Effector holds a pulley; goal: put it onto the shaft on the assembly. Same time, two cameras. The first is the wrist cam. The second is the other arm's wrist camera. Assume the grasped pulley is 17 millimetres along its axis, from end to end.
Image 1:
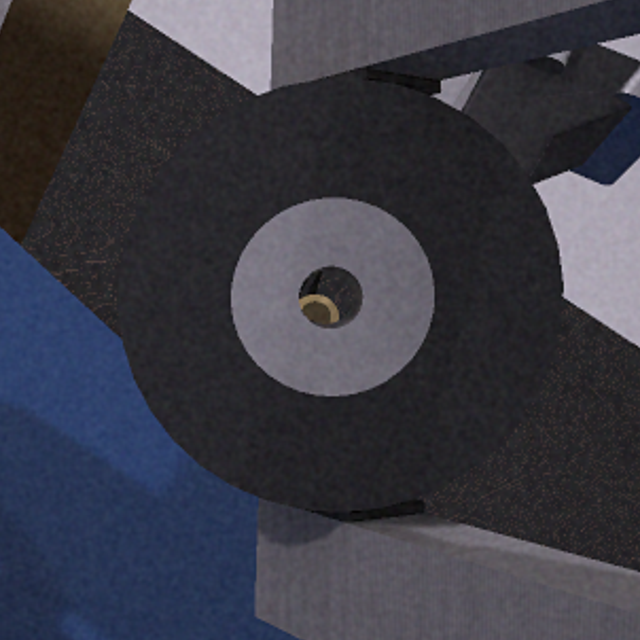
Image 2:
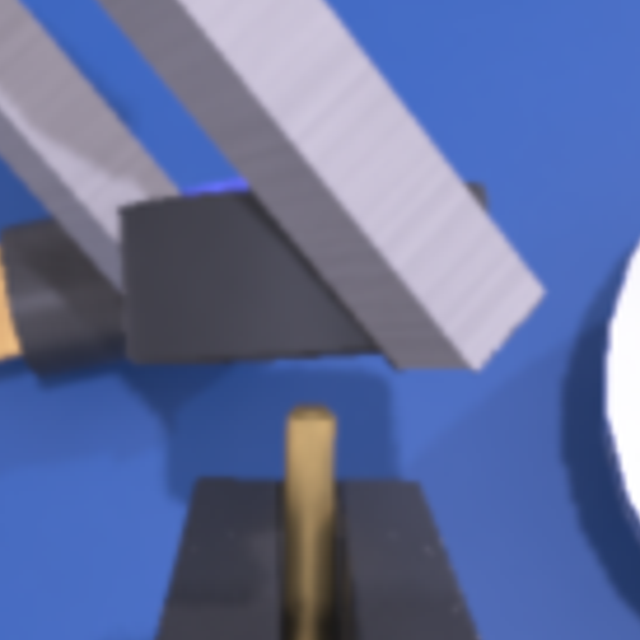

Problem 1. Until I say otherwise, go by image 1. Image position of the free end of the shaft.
(315, 316)
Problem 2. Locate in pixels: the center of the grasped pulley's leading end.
(325, 297)
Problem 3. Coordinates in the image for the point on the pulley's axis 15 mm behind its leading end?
(330, 297)
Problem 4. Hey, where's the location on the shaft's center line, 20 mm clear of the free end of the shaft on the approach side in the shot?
(319, 286)
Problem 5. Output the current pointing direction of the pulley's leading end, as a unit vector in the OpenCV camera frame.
[0.20, -0.05, 0.98]
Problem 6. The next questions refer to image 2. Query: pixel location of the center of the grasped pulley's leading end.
(309, 352)
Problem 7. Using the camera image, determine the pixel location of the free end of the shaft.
(311, 407)
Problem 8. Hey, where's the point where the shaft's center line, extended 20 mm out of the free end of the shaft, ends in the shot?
(314, 229)
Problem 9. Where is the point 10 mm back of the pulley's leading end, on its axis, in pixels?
(304, 261)
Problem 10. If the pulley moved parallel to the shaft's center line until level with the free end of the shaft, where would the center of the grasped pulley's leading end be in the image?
(308, 410)
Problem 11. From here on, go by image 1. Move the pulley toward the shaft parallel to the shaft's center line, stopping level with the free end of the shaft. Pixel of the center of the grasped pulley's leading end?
(323, 306)
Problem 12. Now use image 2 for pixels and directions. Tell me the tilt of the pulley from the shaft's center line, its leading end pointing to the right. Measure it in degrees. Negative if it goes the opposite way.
4
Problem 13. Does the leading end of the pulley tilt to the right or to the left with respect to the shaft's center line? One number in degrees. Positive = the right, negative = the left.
4
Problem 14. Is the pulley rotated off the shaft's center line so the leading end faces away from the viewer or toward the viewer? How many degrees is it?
Toward, 8°
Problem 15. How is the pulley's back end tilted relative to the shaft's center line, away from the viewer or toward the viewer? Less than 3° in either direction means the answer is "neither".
Away
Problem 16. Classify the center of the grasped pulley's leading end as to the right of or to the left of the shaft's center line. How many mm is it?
0 mm
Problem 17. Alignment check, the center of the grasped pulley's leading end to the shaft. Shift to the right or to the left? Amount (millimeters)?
0 mm
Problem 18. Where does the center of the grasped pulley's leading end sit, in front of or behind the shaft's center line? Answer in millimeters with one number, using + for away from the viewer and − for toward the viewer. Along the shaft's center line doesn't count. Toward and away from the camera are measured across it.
-1
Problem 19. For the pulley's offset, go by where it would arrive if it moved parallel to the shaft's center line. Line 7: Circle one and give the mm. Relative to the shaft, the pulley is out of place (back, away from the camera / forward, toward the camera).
Forward, toward the camera, 1 mm
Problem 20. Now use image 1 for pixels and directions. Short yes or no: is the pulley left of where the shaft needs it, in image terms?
No
